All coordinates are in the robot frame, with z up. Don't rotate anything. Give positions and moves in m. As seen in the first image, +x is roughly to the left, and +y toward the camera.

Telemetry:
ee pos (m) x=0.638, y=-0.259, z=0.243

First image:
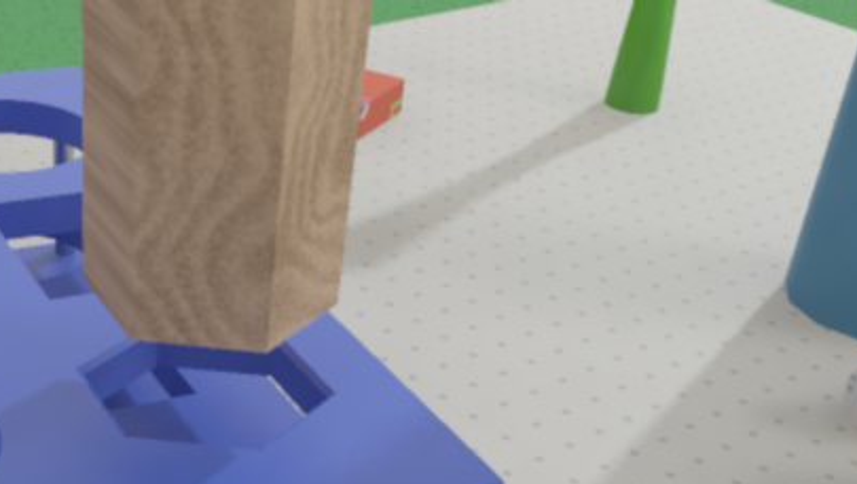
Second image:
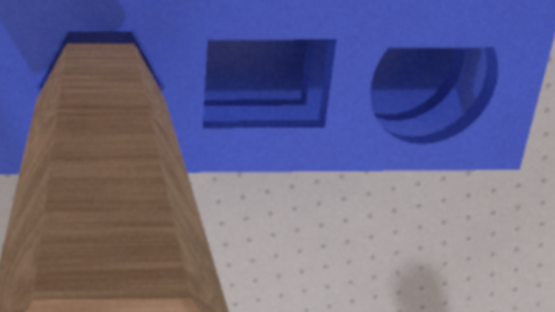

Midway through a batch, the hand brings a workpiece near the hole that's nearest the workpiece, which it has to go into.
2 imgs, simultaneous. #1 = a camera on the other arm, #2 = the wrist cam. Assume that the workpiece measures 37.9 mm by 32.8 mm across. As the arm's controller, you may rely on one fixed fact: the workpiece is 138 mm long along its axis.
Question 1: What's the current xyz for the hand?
x=0.638, y=-0.259, z=0.243
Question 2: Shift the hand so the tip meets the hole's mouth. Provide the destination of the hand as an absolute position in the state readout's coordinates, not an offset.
x=0.638, y=-0.259, z=0.227
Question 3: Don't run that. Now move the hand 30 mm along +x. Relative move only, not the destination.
x=0.030, y=0.000, z=0.000
